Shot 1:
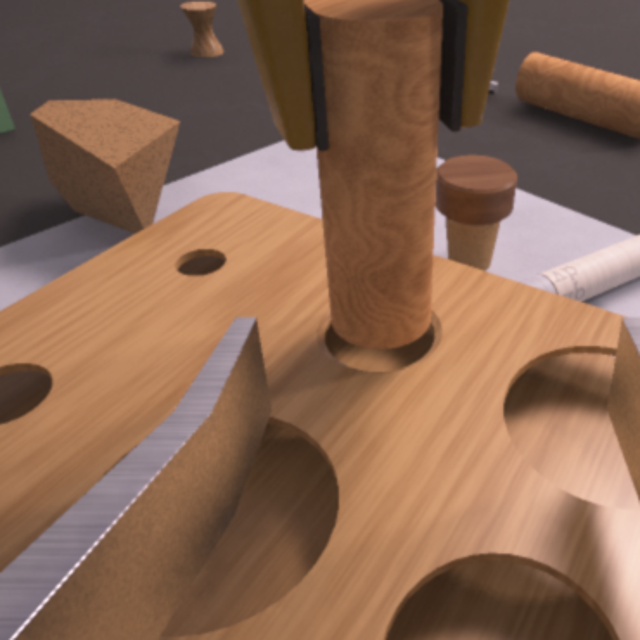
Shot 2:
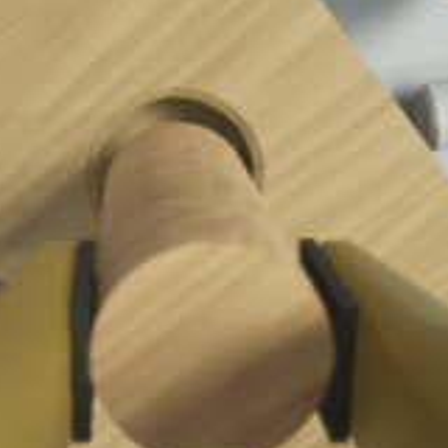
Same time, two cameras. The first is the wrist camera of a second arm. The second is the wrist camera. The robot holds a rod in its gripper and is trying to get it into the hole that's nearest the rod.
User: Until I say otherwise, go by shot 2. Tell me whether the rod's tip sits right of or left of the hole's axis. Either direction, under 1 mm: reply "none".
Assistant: none
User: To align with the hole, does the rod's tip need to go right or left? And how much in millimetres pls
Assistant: 0.0 mm
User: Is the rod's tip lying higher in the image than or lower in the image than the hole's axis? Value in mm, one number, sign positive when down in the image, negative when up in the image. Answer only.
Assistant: 1.7
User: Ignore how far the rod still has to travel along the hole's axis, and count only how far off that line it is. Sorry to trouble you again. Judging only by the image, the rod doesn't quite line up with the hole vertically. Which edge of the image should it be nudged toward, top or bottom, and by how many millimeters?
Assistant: Top, 1.7 mm
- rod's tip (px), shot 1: (381, 315)
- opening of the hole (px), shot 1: (379, 329)
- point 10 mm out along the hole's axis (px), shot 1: (379, 301)
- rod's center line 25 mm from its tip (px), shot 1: (379, 237)
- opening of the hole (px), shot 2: (174, 177)
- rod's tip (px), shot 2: (175, 193)
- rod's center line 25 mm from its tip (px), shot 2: (183, 228)
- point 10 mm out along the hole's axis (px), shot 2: (177, 189)
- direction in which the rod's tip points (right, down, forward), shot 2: [0.01, -0.29, 0.96]
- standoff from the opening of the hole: 6.3 mm
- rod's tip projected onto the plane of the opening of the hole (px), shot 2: (174, 185)
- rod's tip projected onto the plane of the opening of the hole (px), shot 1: (381, 333)
